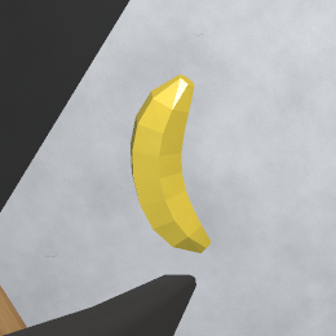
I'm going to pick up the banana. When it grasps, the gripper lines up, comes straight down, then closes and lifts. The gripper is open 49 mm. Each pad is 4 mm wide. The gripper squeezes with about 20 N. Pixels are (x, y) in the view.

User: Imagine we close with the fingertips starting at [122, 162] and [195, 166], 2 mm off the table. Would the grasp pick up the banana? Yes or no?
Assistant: Yes
